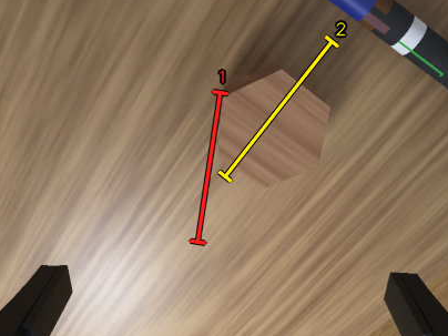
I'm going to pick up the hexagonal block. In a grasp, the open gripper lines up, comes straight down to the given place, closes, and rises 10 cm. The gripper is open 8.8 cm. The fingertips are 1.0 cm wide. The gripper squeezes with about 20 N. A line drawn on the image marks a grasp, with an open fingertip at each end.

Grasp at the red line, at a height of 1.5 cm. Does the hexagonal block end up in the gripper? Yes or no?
No
